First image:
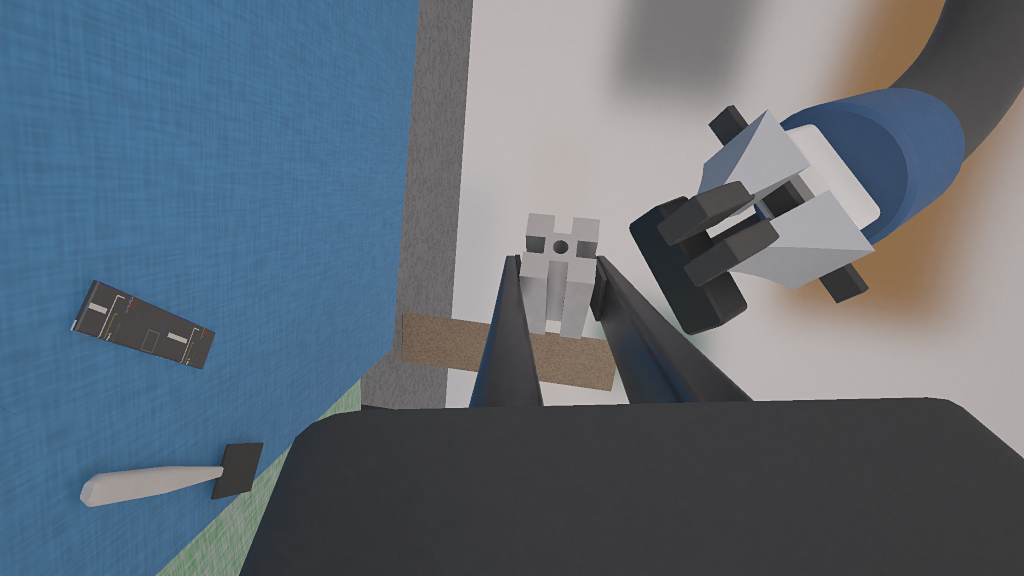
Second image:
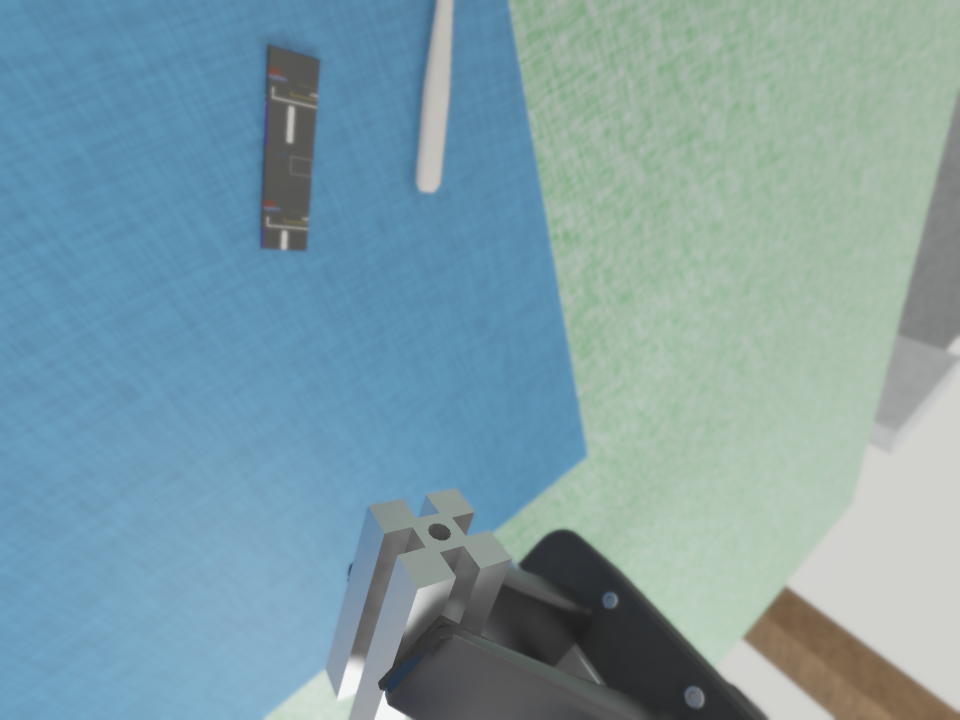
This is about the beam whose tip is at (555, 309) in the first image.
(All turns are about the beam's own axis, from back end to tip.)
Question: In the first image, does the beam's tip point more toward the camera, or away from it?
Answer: Away
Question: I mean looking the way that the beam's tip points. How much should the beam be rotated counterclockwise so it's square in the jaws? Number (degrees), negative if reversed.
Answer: 10
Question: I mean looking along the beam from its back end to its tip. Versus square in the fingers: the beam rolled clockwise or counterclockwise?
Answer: Clockwise
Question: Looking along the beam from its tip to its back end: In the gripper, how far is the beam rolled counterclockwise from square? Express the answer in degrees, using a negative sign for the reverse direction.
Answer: 10
